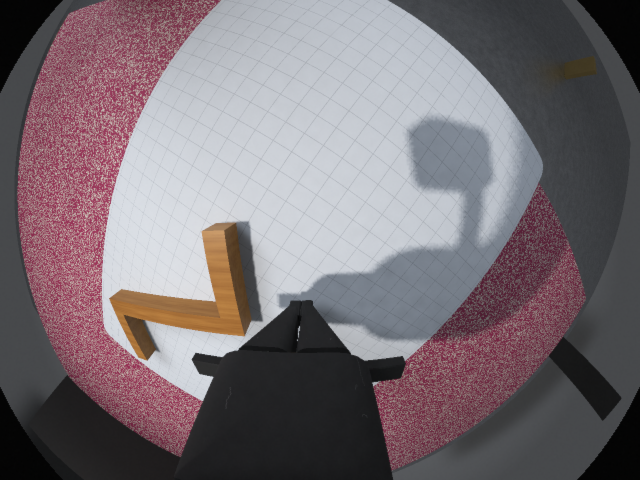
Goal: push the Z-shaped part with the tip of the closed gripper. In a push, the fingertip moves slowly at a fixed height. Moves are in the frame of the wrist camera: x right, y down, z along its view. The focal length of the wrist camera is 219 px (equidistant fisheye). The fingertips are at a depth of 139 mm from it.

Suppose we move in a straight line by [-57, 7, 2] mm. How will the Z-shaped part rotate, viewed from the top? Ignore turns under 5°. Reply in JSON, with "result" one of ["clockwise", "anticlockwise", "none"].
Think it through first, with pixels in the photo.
The push goes from [301, 305] to [223, 310].
In the photo, it goes mostly left.
The center of mass is at [168, 310].
The push's line passes through the center of mass.
Pushing left, through the center of mass, slides it with almost no turn.
Answer: {"result": "none"}

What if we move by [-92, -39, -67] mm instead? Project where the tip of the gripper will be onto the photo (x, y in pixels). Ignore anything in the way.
[109, 248]

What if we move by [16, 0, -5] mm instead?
[326, 307]
